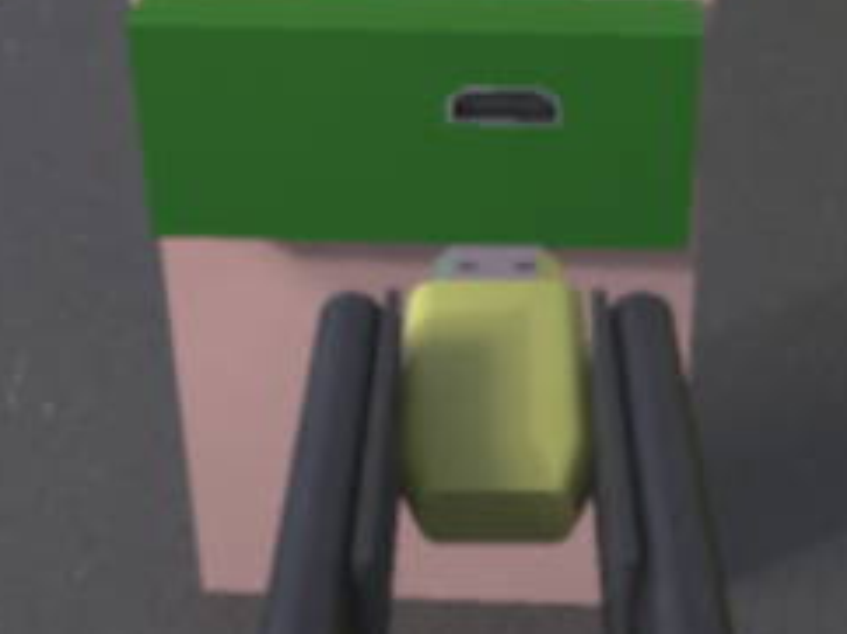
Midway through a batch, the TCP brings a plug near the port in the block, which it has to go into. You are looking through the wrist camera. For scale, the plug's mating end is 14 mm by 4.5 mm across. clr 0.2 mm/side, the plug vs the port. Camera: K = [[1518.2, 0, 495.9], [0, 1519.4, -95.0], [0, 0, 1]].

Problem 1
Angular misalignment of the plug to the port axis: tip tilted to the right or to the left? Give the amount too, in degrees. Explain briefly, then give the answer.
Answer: Tip at (496, 263)
30 mm back along its center line: (496, 439)
If it were straight, that would be at (482, 467)
The difference has a component of 11.8 px to the right
At about 10.6 px/mm, that's 11.8 / 10.6 = 1.1 mm
Its rear end leans asin(1.1 / 30) = 2° that way, so its tip points to the left
Final answer: left, 2 degrees
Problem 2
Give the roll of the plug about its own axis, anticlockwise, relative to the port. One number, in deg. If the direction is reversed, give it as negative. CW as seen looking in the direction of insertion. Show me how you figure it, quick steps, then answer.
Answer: Across its tip, its midline runs from (434, 263) to (558, 263)
Matched to the port, that would run from (434, 263) to (558, 263)
So it's rolled about 0°
Final answer: 0
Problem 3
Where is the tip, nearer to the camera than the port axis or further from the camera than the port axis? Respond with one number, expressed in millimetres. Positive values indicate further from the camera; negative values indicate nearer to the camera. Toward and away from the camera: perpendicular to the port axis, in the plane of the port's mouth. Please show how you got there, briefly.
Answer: Tip at (496, 263), port at (503, 106)
Gap along the axis ≈ 36.9 mm
Pushed straight in, it lands at (508, 86)
Its miss has a component of 20.1 px nearer to the camera
Scale that way ≈ 6.28 px/mm
Offset = 20.1 / 6.28 = 3.2 mm
Final answer: -3.2
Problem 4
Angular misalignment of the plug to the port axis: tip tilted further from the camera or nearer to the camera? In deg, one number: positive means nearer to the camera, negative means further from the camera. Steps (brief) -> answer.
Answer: If it were straight, the plug would be seen about 39° from end-on
It's seen about 32° from end-on
Its rear end leans 39 - 32 = 7° nearer to the camera, so its tip points further from the camera
Final answer: -7
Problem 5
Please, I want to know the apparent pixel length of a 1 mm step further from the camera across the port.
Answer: 6.2
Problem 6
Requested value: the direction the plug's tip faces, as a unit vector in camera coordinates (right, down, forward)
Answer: [0.00, -0.33, 0.95]
